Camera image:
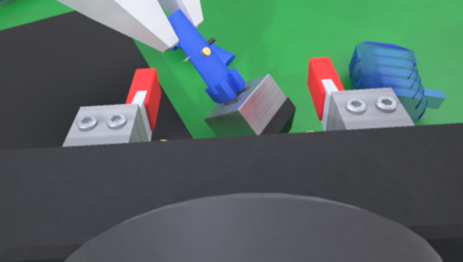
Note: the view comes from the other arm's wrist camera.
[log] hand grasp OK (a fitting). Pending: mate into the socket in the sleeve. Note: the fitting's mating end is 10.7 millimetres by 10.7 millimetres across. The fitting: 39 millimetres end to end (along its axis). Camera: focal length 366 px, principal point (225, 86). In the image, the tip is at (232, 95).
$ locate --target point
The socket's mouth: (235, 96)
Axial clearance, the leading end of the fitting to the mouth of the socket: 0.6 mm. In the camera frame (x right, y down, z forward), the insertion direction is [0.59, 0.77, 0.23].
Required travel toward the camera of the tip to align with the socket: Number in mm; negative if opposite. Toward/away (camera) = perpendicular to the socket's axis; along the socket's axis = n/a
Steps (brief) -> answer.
Tip at (232, 95), socket at (235, 96)
Gap along the axis ≈ 0.6 mm
Pushed straight in, it lands at (233, 96)
Its miss has a component of 1.5 px away from the camera
Scale that way ≈ 0.66 px/mm
Offset = 1.5 / 0.66 = 2.3 mm
Final answer: 2.3

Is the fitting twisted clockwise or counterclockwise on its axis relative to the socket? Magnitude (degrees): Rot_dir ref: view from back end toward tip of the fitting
clockwise, 1°

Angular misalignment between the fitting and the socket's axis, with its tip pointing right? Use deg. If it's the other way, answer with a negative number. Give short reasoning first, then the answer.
Tip at (232, 95)
30 mm back along its center line: (186, 35)
If it were straight, that would be at (186, 35)
The difference has a component of 0.0 px left
At about 2.62 px/mm, that's 0.0 / 2.62 = 0.0 mm
Its back end leans asin(0.0 / 30) = 0° that way
Final answer: 0

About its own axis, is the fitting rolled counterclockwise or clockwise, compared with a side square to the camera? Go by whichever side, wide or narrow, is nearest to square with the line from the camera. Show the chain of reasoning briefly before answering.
Across its tip, its midline runs from (226, 102) to (238, 89)
Square to the camera, that would run from (223, 102) to (240, 89)
So it's rolled about 35° counterclockwise
Final answer: counterclockwise

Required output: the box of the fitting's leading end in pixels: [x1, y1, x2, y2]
[221, 87, 243, 103]

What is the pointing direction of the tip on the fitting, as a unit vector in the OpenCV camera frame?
[0.59, 0.77, 0.23]

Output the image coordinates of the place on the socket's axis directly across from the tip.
(234, 95)

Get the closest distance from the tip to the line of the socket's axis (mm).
2.4 mm
